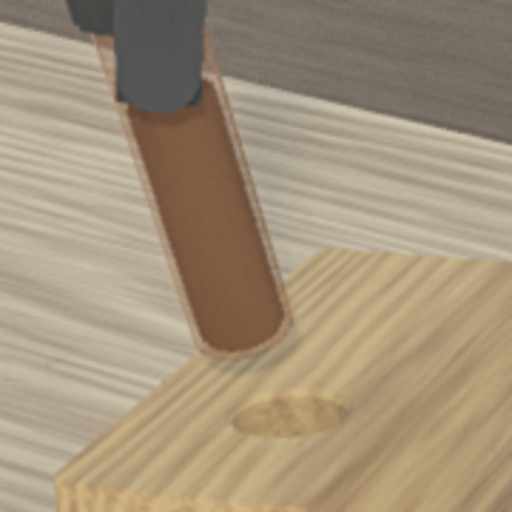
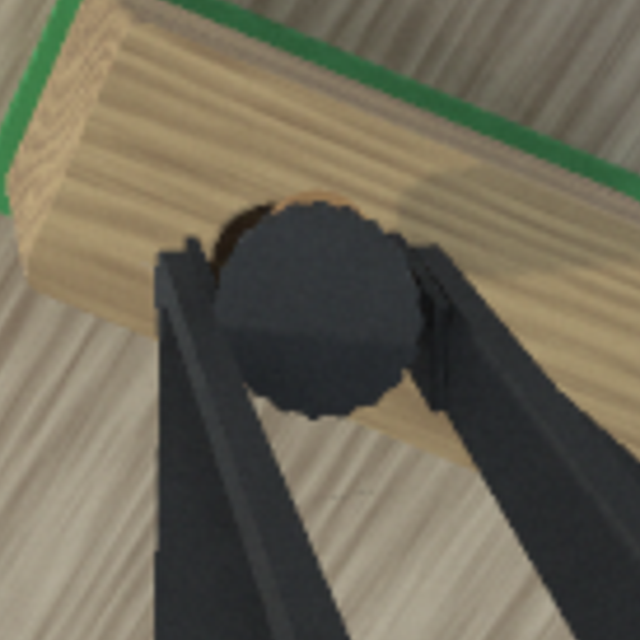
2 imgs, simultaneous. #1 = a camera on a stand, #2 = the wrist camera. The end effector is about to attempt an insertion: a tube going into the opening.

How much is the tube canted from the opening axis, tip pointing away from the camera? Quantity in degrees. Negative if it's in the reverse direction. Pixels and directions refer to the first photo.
12

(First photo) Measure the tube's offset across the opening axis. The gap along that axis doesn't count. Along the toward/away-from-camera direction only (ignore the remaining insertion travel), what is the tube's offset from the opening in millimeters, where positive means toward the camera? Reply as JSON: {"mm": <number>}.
{"mm": -3.2}

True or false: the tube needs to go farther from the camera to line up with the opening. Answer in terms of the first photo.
False

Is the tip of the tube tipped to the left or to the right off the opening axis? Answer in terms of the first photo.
Right

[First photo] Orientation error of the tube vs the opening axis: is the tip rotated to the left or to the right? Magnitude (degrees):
Right, 10 degrees
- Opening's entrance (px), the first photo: [289, 412]
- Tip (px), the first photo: [245, 333]
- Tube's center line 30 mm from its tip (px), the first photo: [181, 133]
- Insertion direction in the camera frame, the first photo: [0.05, 0.88, 0.46]
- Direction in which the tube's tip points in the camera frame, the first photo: [0.21, 0.74, 0.64]
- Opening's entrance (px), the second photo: [274, 267]
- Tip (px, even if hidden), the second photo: [318, 248]
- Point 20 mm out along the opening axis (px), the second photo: [310, 316]
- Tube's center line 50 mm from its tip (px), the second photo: [317, 297]
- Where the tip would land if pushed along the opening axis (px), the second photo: [299, 227]
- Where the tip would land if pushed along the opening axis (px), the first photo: [252, 406]
